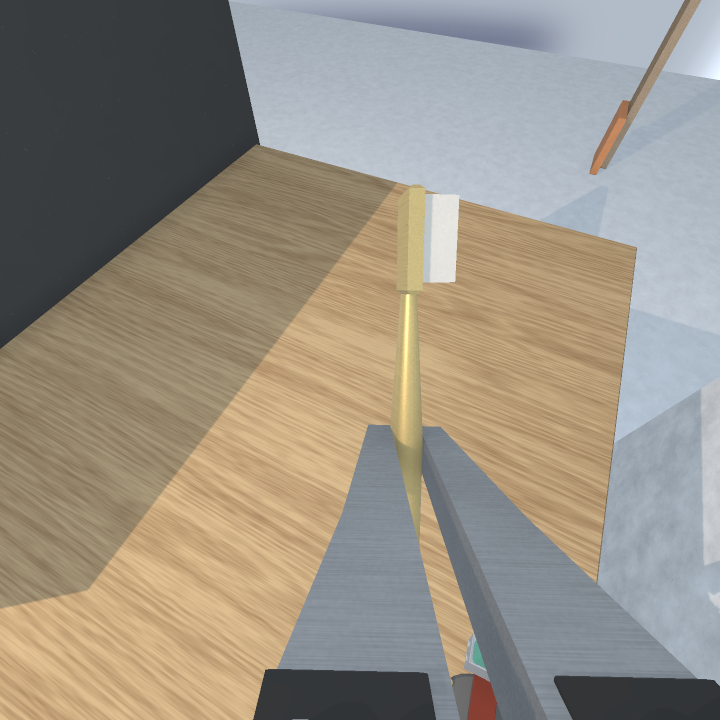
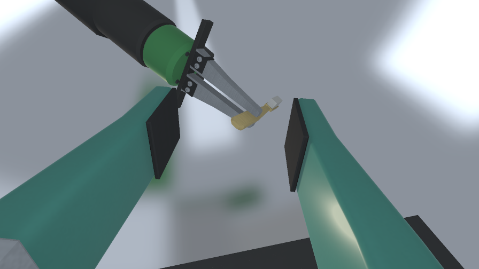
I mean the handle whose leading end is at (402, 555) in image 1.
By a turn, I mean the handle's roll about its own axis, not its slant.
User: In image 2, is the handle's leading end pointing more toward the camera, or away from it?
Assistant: toward

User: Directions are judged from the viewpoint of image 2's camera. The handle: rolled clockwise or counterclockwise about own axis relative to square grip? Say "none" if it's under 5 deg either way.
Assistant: clockwise
